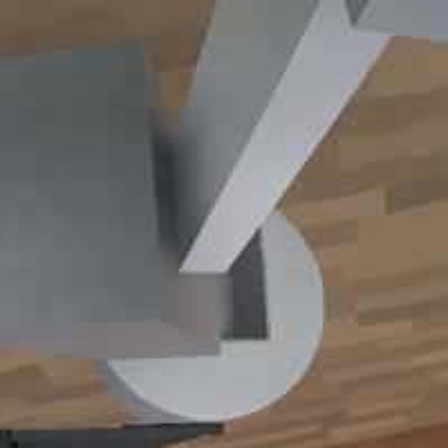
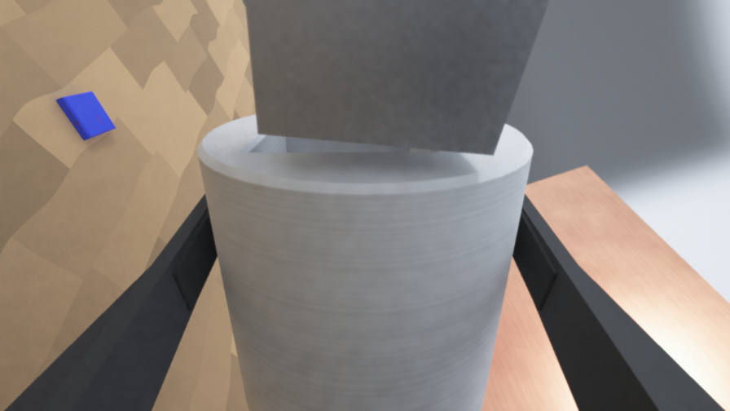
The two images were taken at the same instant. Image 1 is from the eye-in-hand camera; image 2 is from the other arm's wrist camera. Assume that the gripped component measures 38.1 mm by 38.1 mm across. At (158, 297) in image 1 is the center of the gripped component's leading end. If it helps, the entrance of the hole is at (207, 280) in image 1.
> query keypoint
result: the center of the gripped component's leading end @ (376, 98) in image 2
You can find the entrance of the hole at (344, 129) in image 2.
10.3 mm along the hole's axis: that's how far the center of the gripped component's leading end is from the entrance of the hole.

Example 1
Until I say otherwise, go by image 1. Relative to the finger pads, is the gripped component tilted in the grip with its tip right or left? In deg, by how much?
right, 17°

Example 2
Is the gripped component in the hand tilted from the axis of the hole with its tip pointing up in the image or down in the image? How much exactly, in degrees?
up, 6°

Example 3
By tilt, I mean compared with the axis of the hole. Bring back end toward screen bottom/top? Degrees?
Toward screen top, 6°

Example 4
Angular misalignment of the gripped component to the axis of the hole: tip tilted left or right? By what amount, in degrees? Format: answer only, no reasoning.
right, 14°

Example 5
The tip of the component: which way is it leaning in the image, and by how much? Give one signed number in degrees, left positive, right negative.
-14°

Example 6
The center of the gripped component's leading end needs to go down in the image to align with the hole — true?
no

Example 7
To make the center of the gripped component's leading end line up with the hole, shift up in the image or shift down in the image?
up
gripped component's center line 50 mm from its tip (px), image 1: (130, 275)
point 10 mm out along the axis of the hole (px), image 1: (212, 273)
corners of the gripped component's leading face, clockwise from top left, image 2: (296, 60), (452, 76), (493, 155), (257, 134)
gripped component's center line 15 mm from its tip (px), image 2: (385, 16)
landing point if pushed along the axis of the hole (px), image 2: (375, 148)
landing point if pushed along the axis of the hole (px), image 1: (155, 304)

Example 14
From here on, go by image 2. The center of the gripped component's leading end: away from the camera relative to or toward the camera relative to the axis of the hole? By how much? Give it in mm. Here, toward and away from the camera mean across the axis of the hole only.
toward, 18 mm

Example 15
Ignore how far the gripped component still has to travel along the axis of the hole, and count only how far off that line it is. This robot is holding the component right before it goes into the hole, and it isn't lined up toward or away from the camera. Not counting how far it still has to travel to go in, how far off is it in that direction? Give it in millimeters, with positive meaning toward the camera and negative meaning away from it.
+18 mm
